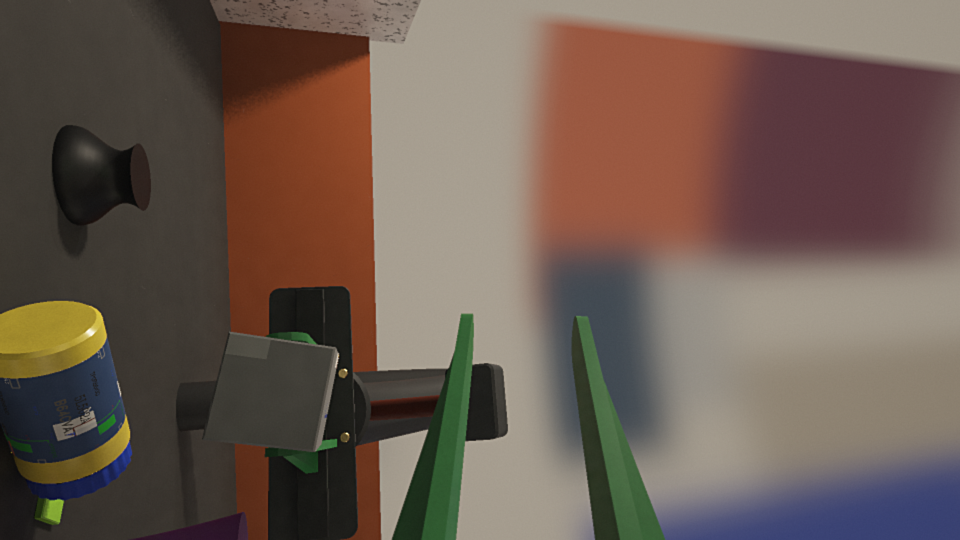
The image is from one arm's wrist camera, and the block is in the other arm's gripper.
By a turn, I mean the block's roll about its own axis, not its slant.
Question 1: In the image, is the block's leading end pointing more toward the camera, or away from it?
toward

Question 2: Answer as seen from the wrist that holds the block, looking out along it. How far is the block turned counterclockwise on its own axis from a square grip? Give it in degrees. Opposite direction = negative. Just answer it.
13
